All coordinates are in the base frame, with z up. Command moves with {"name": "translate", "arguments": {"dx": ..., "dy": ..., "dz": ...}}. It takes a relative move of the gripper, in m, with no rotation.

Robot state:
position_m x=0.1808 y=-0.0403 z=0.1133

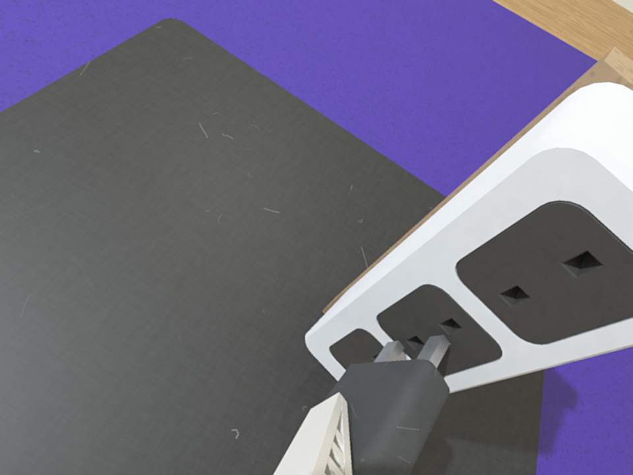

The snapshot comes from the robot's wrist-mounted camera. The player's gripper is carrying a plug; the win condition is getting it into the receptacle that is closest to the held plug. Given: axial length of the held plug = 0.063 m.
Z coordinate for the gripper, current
0.1133 m
